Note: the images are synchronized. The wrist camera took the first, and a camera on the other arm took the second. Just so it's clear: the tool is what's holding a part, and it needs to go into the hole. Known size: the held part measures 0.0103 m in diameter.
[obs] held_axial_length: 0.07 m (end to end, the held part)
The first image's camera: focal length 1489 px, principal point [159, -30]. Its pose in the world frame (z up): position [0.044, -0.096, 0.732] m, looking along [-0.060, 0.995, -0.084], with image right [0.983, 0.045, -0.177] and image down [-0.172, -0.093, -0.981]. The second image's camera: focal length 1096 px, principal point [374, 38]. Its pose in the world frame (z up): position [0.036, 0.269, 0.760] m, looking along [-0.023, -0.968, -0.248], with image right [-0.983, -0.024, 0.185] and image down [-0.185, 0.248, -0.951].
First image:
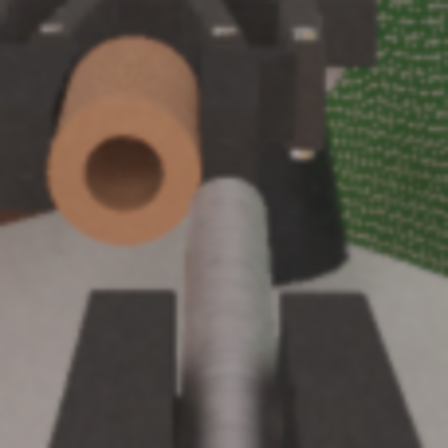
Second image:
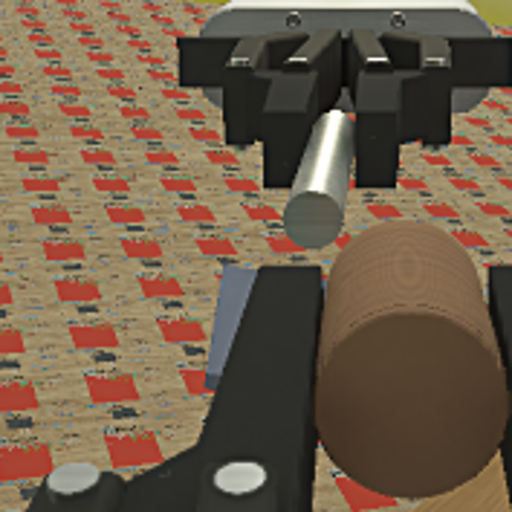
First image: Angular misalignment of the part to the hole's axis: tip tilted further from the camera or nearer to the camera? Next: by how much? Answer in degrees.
0°

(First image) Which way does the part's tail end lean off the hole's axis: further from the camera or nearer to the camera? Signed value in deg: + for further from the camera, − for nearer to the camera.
0

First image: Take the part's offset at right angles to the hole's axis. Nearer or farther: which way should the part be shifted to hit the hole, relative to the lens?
Farther

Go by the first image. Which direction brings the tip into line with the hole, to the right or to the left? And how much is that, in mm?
Left, 14.6 mm
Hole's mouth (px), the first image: [124, 173]
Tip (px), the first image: [226, 214]
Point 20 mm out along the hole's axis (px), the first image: [117, 225]
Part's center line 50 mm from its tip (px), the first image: [228, 405]
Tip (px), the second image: [312, 220]
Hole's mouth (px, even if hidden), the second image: [403, 295]
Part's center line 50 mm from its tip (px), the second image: [329, 152]
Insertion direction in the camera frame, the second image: [0.00, 0.13, -0.99]
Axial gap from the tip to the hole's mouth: 25.2 mm
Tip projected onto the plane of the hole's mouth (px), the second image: [302, 270]
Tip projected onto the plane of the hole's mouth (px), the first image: [222, 150]

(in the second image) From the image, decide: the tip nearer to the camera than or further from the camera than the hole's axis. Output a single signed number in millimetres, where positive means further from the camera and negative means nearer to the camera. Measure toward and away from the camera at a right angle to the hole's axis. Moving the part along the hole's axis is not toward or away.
-3.0

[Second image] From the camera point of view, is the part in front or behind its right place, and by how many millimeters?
In front, 3.0 mm
